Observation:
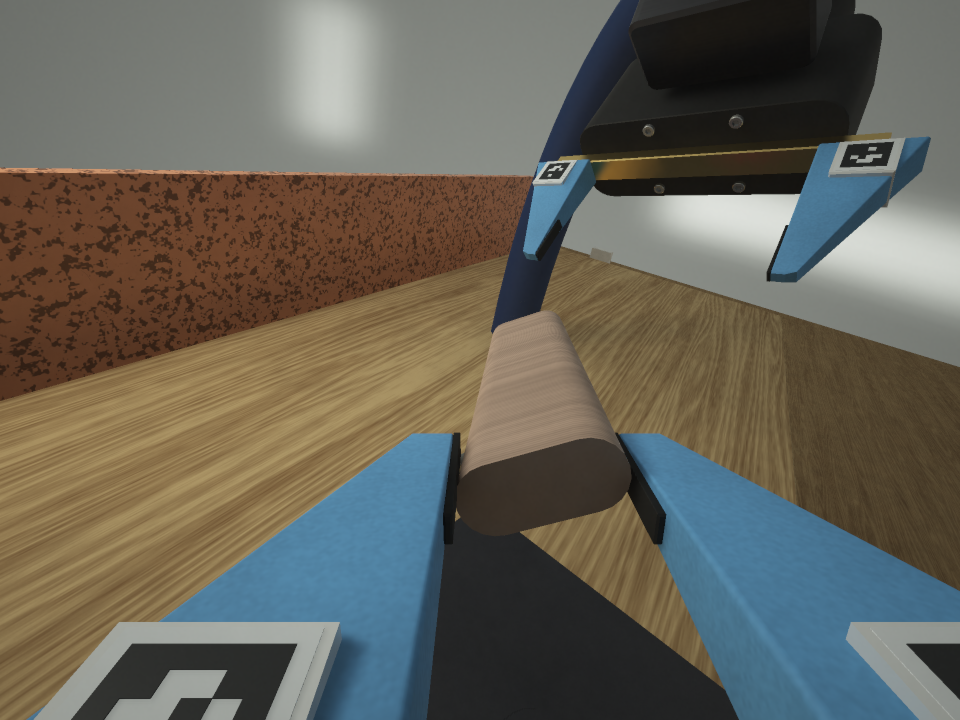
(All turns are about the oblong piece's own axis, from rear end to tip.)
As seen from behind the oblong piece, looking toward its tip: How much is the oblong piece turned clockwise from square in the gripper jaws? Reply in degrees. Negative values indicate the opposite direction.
-19
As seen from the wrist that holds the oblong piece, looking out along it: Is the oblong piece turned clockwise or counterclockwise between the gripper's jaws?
Counterclockwise
